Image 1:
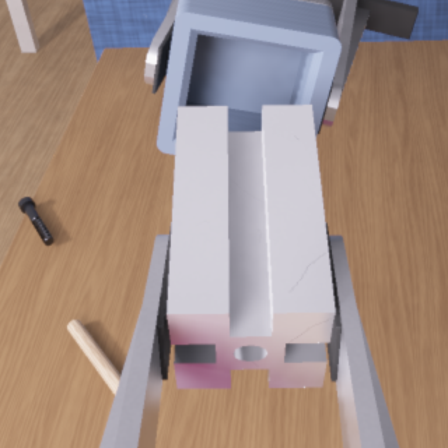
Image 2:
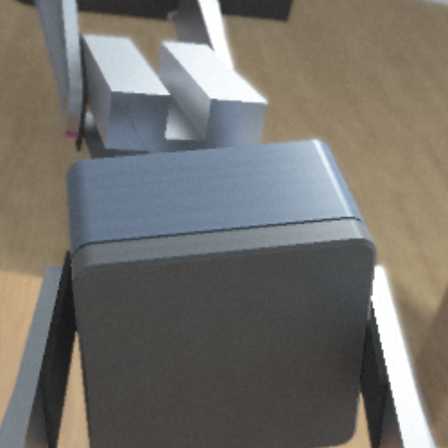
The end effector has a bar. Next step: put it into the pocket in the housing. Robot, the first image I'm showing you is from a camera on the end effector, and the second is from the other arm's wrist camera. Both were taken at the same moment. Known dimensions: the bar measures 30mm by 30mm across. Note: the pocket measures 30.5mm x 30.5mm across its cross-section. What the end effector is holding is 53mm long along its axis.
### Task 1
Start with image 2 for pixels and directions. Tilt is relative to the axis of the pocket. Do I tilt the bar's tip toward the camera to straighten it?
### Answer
No.
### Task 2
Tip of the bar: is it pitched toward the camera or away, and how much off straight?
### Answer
Toward, 13°
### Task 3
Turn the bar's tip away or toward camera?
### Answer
away
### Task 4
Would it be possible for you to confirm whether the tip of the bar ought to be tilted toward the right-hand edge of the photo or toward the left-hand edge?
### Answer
It ought to be tilted toward the left-hand edge.
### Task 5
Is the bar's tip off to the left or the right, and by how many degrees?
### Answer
The right, 6°
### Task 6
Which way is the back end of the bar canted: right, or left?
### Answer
It's canted left.
